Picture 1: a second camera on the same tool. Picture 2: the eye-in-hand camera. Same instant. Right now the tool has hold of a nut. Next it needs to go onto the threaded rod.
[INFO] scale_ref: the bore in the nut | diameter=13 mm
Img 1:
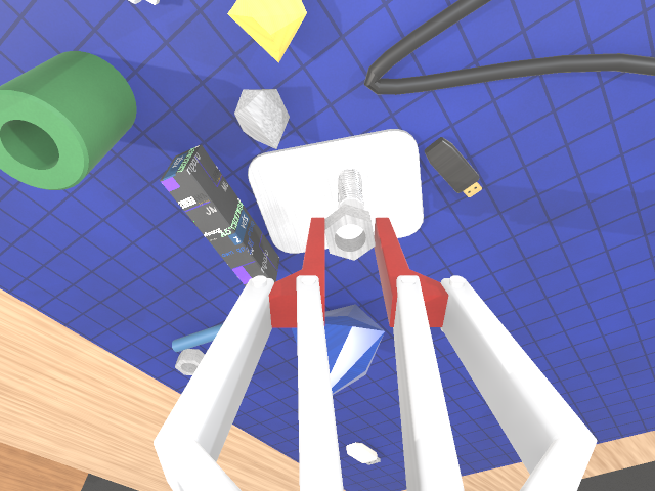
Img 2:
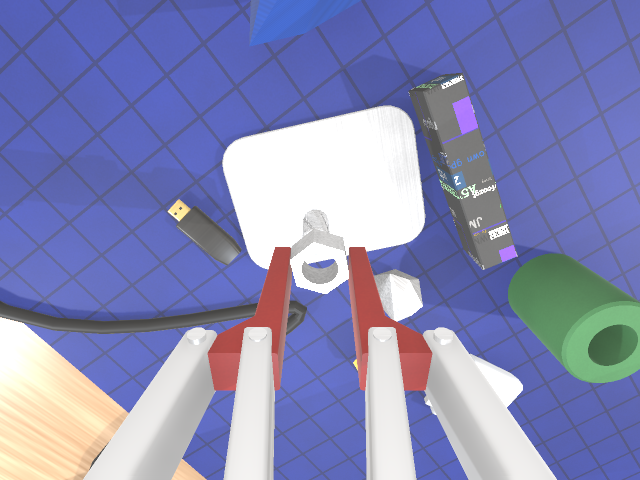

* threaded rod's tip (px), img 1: (351, 208)
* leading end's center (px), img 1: (349, 226)
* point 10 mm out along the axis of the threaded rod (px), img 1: (351, 221)
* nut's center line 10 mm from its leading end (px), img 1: (350, 238)
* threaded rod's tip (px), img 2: (316, 241)
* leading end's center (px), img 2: (320, 254)
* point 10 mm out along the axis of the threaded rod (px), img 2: (316, 251)
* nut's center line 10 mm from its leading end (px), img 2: (320, 268)
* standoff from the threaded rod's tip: 12.9 mm
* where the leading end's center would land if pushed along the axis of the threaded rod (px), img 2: (319, 241)
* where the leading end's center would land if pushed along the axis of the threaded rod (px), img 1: (348, 209)
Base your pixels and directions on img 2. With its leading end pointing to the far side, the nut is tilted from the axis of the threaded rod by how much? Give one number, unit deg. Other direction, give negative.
-8
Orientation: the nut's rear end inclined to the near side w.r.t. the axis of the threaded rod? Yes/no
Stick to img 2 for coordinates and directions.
no
